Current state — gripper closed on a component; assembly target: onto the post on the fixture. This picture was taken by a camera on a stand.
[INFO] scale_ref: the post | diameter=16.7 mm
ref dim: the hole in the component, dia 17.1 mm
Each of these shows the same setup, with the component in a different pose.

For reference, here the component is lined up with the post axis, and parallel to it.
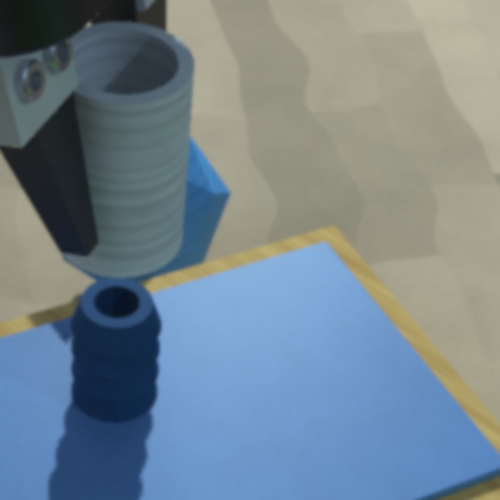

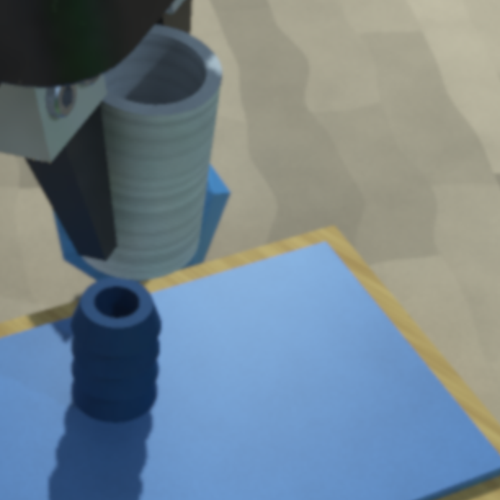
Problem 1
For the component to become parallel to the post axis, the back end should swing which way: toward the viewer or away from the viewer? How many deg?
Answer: 3° away
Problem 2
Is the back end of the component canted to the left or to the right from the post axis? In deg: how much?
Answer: 2° right

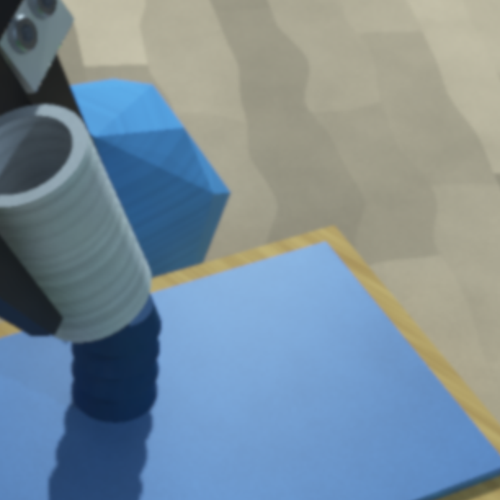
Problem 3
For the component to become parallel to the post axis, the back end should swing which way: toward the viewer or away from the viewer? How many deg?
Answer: 6° away
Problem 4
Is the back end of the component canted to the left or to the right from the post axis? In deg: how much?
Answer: 19° left
